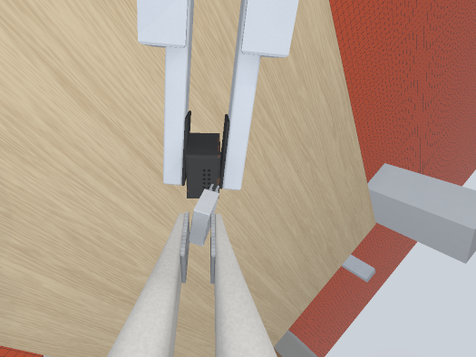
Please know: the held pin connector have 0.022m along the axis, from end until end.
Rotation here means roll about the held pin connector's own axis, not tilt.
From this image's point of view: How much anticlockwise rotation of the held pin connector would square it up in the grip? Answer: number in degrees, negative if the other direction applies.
9
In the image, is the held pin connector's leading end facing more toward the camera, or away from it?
away
